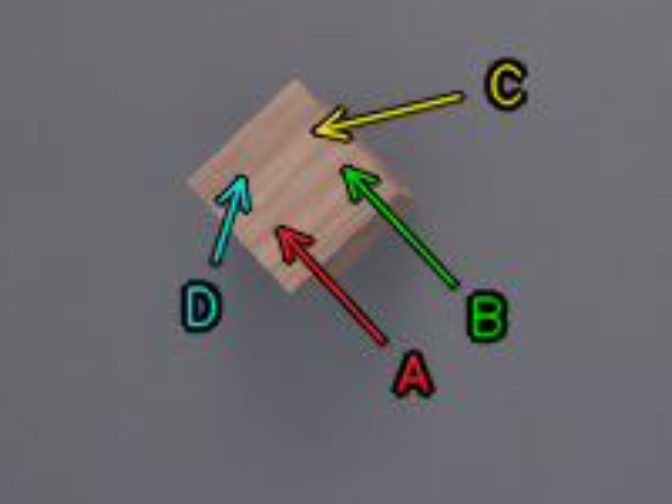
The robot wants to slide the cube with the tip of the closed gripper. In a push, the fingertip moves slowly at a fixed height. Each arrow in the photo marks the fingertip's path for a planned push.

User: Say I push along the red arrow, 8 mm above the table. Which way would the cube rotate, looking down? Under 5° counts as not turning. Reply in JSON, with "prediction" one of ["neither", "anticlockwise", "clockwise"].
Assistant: {"prediction": "clockwise"}
